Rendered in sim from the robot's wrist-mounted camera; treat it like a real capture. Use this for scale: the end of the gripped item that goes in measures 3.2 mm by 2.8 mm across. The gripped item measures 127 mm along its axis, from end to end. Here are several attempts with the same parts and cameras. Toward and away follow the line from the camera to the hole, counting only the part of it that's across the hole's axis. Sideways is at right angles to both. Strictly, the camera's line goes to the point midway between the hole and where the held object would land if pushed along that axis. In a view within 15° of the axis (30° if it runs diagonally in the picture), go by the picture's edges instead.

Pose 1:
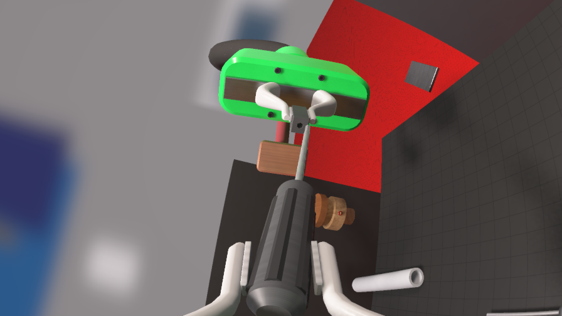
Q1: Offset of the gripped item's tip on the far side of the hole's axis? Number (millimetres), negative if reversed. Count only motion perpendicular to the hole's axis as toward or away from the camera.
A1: +1.4
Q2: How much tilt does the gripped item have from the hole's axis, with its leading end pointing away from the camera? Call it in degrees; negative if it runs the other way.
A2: +4
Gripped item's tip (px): (307, 127)
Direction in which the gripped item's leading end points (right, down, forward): [0.14, -0.43, 0.89]
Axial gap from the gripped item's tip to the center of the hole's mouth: 1.1 mm

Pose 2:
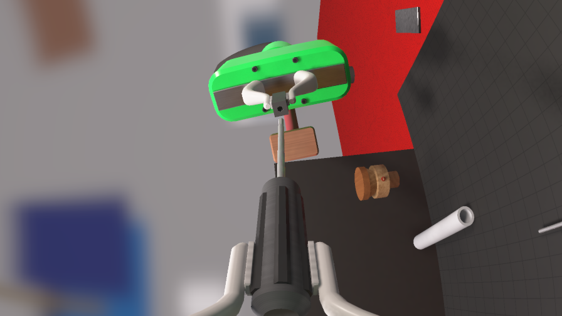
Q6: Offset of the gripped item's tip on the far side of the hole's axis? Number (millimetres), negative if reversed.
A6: +1.0
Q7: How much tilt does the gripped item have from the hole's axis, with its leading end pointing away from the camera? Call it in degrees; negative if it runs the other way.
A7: 0
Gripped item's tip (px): (281, 120)
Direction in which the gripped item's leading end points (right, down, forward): [0.00, -0.47, 0.88]
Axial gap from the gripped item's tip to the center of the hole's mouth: 18.3 mm

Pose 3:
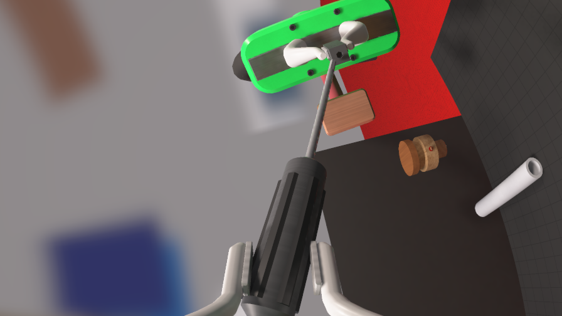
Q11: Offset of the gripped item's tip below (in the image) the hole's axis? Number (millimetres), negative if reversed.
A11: +3.3
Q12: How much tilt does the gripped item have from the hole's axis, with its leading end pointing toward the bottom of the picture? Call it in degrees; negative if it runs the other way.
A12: -21
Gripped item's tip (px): (333, 61)
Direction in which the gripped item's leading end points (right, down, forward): [0.25, -0.73, 0.63]
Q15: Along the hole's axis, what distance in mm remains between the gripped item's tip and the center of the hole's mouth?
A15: Hard to tell when looking along the axis: roughly 0 to 15 mm. A side view would help.

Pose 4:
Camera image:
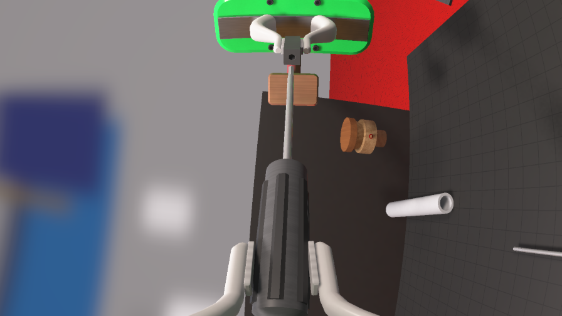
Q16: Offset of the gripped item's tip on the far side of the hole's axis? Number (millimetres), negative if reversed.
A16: +2.4
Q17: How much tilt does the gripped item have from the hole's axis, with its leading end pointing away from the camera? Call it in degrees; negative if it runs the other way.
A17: -3
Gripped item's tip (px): (291, 67)
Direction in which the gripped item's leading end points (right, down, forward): [0.05, -0.71, 0.70]
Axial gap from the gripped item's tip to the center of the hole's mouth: 9.5 mm

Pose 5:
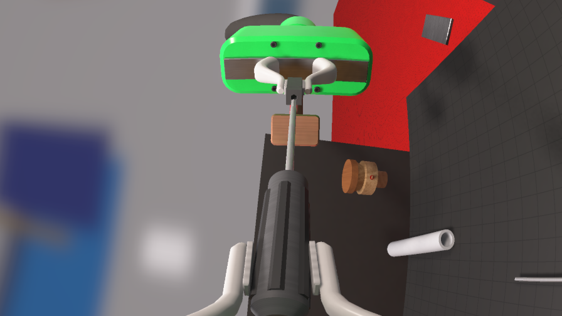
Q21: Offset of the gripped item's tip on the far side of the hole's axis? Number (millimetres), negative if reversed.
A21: 0.0
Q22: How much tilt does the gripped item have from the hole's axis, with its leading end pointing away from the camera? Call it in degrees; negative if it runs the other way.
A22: 0
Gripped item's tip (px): (293, 101)
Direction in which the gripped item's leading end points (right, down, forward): [0.06, -0.56, 0.82]
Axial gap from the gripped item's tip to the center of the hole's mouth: 6.3 mm

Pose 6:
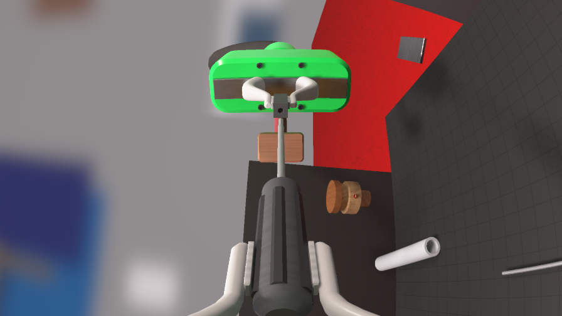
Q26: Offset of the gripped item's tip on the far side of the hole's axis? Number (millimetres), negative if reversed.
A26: 0.0
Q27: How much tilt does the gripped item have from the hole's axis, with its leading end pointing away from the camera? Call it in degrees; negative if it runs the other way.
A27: 0
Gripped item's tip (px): (280, 120)
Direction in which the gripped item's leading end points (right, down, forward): [0.00, -0.47, 0.88]
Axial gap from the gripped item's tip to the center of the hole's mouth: 17.9 mm

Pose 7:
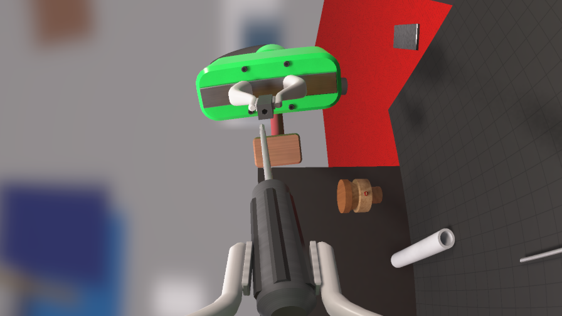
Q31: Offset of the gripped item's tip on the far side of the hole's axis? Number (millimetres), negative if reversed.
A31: +5.2
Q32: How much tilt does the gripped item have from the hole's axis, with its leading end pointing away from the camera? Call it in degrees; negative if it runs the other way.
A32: +2
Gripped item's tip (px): (262, 126)
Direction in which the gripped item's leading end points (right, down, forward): [-0.10, -0.43, 0.89]
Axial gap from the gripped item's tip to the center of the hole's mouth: 12.0 mm

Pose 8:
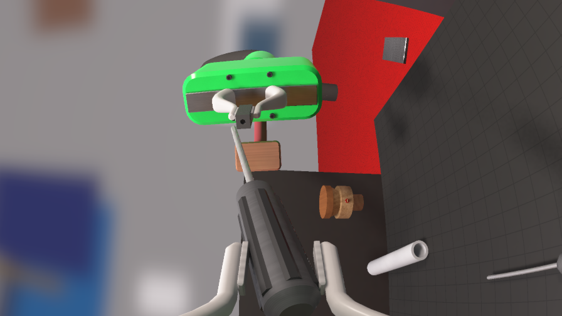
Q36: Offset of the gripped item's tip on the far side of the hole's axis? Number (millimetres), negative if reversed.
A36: -2.4
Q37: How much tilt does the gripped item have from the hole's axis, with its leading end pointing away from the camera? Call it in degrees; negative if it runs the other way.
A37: +6
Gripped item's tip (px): (233, 127)
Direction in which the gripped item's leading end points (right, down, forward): [-0.25, -0.42, 0.87]
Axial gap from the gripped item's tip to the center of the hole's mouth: 21.1 mm
